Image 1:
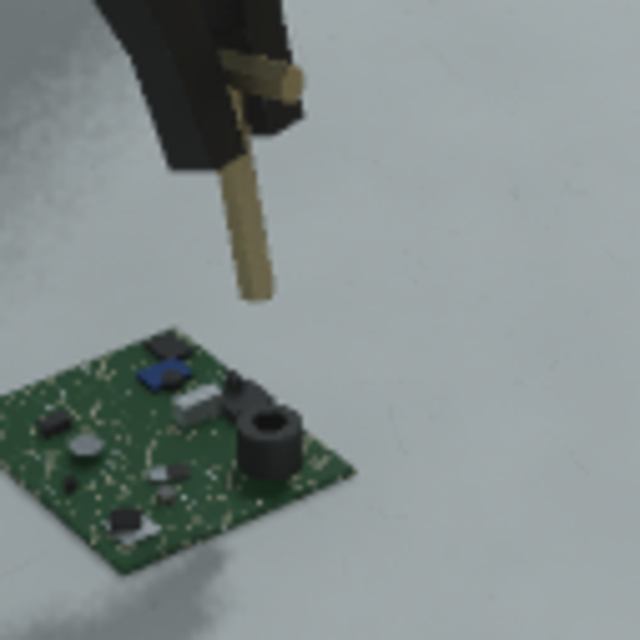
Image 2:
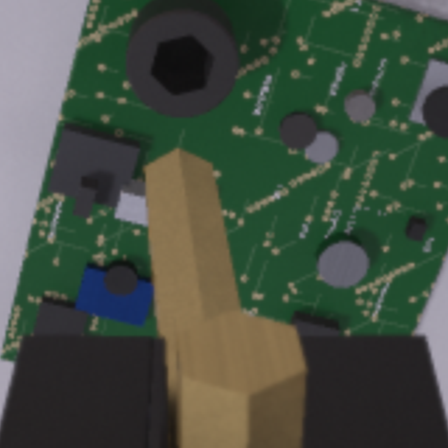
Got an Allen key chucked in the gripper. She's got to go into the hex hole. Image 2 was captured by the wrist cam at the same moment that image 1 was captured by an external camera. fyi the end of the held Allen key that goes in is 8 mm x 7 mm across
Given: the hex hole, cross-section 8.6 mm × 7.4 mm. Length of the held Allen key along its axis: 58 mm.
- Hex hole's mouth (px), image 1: [269, 421]
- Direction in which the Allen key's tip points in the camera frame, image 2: [-0.10, -0.52, 0.85]
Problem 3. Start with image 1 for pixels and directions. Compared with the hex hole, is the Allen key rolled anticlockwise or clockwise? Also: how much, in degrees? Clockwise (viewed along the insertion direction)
16° anticlockwise
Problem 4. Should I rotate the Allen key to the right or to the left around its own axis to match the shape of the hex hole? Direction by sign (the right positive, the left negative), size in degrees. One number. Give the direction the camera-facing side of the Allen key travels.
-16
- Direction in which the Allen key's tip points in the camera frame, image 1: [0.12, 0.76, 0.63]
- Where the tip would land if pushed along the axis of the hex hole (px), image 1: [260, 415]
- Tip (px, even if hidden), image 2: [178, 180]
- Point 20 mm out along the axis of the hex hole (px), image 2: [183, 117]
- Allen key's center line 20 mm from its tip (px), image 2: [193, 288]
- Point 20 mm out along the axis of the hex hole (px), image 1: [268, 344]
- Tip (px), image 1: [258, 295]
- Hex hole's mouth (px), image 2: [182, 65]
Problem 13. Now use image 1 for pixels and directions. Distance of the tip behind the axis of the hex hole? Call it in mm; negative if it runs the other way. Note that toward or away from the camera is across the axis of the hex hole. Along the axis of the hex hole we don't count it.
2.4
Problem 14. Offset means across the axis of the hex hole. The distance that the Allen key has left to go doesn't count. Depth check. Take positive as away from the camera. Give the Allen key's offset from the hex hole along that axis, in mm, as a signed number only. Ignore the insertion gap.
+2.4
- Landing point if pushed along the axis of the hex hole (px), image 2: [177, 88]
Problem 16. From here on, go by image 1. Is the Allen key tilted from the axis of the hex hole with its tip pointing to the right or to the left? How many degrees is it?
7° right
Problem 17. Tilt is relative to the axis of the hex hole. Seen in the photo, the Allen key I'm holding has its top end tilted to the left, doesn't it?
Yes
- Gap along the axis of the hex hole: 31.0 mm
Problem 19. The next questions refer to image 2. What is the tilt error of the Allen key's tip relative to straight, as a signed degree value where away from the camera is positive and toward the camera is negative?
-7°
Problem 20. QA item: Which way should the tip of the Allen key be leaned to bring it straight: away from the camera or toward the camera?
The tip should be leaned 7° away from the camera.
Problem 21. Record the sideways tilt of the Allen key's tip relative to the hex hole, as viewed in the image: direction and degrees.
Left, 4°
